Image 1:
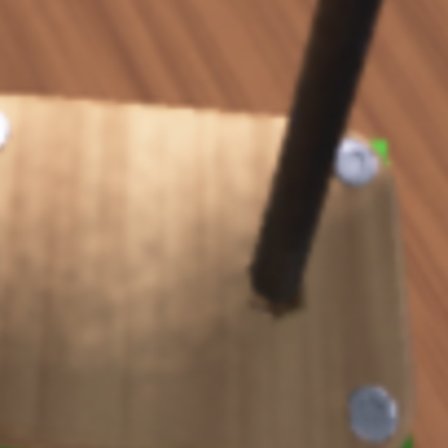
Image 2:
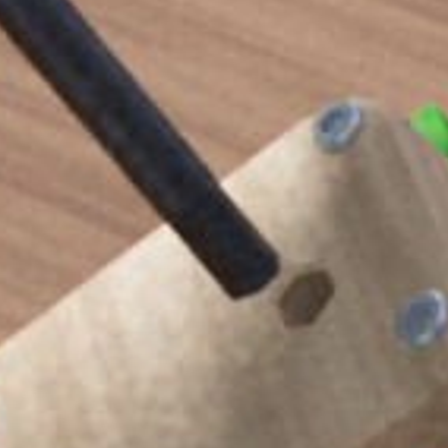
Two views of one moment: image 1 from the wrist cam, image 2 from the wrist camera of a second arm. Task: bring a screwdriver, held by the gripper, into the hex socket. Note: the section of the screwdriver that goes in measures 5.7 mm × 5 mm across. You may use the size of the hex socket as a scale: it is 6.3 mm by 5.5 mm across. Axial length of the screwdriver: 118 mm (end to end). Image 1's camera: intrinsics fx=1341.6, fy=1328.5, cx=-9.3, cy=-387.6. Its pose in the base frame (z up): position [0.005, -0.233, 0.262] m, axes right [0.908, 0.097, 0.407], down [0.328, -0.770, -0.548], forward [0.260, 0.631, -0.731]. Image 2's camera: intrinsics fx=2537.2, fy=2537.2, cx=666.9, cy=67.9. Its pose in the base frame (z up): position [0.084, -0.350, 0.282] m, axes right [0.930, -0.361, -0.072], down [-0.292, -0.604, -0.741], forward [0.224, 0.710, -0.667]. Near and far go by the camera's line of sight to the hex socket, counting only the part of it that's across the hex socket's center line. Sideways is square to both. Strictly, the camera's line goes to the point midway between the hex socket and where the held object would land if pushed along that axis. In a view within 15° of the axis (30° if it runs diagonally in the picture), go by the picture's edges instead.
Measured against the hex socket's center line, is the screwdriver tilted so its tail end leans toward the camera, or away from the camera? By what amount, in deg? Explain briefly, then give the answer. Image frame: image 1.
Leading end at [272, 283]
30 mm back along its center line: [322, 101]
If it were straight, that would be at [313, 204]
The difference has a component of 98.4 px away from the camera
At about 10.03 px/mm, that's 98.4 / 10.03 = 9.8 mm
Its tail end leans asin(9.8 / 30) = 19° that way, so its leading end points toward the camera
So: Away, 19 degrees
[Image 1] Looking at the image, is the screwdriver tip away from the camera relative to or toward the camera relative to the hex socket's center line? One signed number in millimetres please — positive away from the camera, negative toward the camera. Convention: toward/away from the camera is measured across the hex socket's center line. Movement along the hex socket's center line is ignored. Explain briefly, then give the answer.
Image 1: leading end at [272, 283], hex socket at [276, 287]
Image 2: leading end at [257, 280], hex socket at [301, 295]
Let g be the gap along the axis, d the offset away from image 1's camera, and s the offset to the right in image 1
s ≈ -0.5 mm
In image 1 it looks 0.1 mm out along the axis: 0.26 g + 0.96 d + 0.01 s = 0.1
In image 2 it looks 3.7 mm out along the axis: 0.74 g + 0.43 d - 0.51 s = 3.7
Solving: g = 5.4 mm, d = -1.4 mm
So: -1.4
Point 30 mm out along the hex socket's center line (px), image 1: [316, 211]
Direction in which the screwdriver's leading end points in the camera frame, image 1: [-0.05, 0.86, 0.51]
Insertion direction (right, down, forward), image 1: [0.04, 0.64, 0.77]
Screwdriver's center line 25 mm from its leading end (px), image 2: [74, 61]
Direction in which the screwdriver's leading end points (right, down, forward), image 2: [0.53, 0.74, 0.42]
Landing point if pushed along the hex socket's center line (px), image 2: [294, 310]
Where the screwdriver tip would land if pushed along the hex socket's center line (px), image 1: [266, 295]
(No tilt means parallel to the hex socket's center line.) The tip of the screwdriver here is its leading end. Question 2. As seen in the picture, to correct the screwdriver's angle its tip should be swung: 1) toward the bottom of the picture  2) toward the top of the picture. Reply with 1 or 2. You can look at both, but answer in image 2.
2
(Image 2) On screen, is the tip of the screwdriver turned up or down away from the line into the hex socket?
down
